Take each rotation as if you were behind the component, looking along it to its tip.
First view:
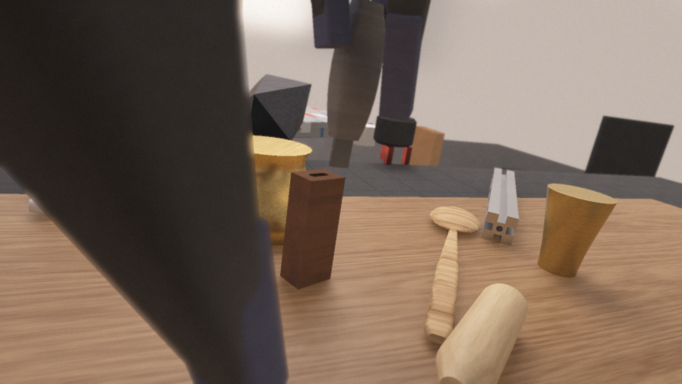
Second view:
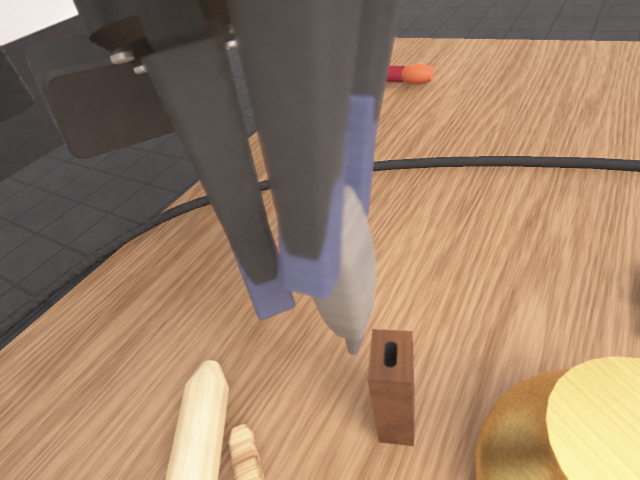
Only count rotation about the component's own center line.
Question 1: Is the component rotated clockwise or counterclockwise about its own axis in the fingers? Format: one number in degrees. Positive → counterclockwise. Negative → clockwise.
-6
